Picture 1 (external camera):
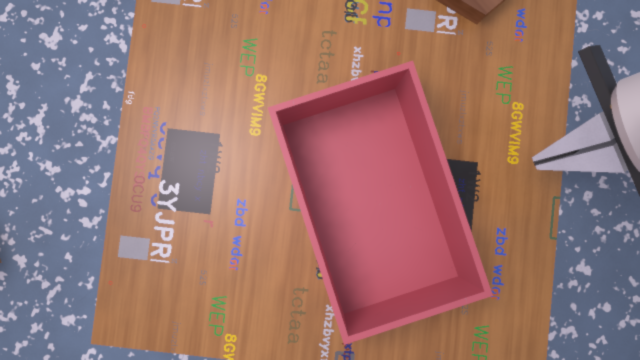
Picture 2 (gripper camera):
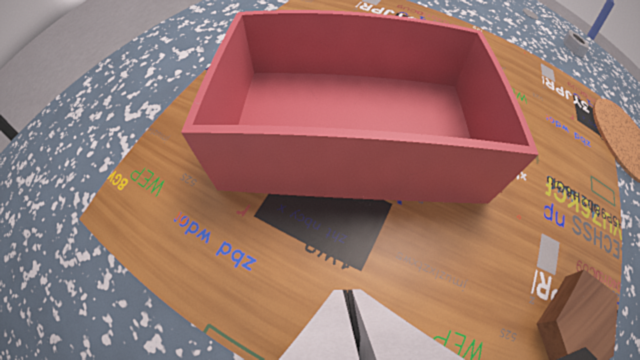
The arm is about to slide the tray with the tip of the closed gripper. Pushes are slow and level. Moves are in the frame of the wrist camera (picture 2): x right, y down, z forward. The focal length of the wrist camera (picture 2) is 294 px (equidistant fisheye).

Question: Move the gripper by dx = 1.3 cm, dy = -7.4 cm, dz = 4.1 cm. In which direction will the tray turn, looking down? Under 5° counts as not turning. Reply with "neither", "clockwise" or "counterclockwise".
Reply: neither
